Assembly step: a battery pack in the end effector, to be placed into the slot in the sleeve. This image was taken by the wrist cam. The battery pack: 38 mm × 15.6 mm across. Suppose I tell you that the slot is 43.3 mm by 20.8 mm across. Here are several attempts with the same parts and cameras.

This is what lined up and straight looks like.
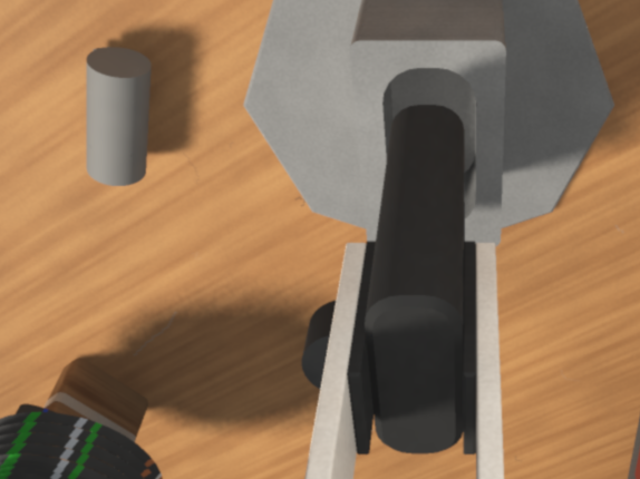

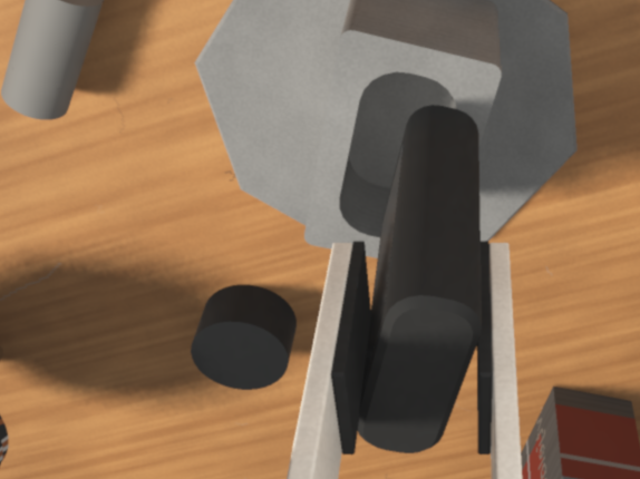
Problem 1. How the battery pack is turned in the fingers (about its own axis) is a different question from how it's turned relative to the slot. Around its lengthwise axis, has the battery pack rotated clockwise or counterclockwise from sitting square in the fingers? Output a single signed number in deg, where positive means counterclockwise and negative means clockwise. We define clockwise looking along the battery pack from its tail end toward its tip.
-15
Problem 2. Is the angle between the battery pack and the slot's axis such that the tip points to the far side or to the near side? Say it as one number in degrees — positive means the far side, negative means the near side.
0
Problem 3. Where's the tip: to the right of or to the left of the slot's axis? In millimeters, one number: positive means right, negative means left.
7.5
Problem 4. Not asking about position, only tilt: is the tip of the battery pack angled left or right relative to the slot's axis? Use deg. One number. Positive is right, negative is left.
0

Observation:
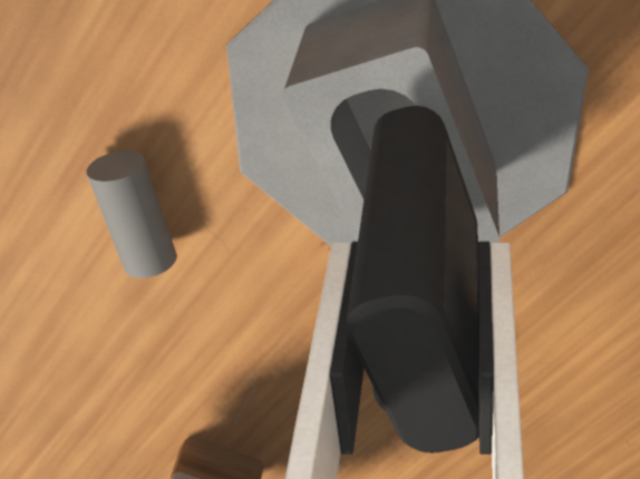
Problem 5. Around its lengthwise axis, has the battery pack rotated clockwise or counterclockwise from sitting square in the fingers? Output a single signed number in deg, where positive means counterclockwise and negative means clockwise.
16
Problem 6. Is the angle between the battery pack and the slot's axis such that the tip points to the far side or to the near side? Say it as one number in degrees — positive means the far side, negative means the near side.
0
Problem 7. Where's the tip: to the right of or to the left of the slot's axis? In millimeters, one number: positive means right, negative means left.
6.8
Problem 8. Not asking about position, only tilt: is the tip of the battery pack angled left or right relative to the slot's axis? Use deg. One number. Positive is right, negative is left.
-1

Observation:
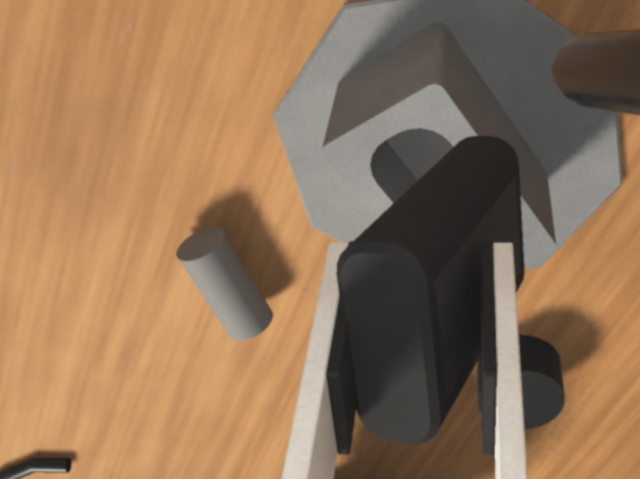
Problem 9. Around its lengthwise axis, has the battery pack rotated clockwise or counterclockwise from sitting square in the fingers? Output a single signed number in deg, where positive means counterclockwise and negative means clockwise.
4
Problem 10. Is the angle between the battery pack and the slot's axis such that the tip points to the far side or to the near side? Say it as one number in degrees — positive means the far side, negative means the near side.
14
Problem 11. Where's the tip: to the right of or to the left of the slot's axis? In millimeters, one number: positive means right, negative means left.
10.8
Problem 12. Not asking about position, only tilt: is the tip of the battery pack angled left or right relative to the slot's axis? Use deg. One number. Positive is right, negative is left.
17

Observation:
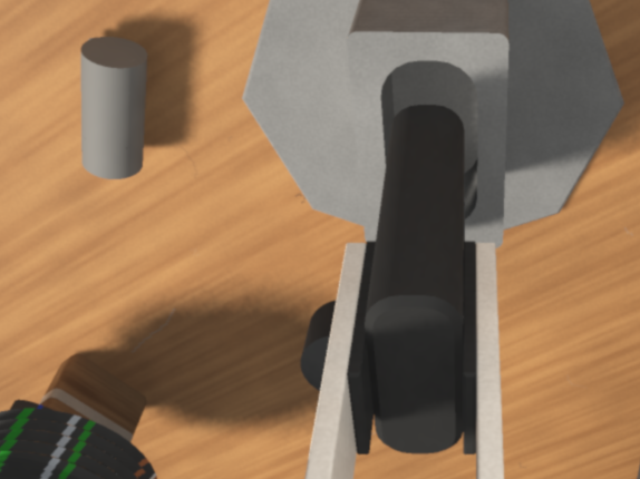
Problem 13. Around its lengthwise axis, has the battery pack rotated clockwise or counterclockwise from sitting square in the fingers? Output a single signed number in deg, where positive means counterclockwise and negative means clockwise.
0
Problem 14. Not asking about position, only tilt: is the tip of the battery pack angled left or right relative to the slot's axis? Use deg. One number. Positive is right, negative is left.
-2

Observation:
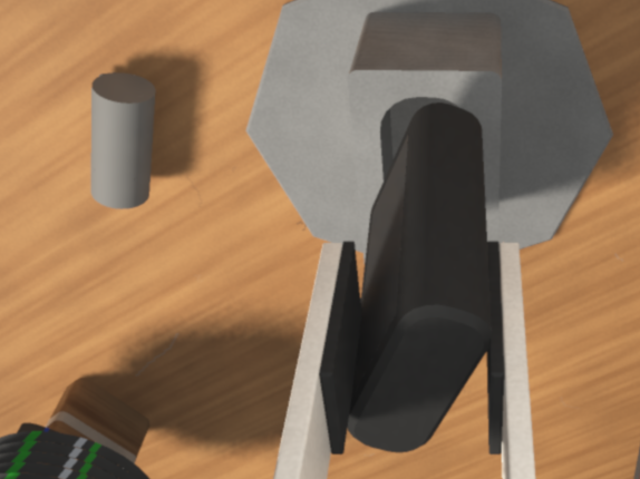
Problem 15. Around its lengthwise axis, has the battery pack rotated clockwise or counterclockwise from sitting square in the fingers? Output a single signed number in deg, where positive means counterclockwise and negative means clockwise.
-23
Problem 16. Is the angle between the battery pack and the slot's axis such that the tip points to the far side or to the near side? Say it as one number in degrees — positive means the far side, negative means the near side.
-3
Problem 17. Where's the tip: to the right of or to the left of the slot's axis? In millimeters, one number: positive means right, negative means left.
-1.0
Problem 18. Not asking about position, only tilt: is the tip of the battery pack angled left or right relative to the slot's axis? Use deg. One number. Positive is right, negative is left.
-3
